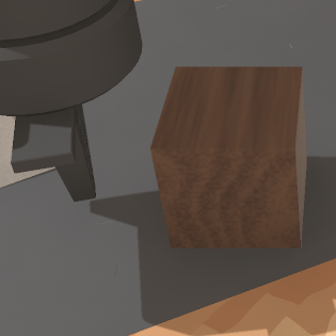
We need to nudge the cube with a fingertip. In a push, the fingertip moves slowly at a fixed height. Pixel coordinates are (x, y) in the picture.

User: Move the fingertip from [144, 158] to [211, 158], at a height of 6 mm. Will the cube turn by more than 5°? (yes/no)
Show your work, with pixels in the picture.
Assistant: In the picture, it goes mostly right.
The center of mass is at [237, 156]. Projected to the push's height, it's at [242, 194].
The push's line passes above the center of mass.
Pushing right, above the center of mass, turns it clockwise.
Answer: yes
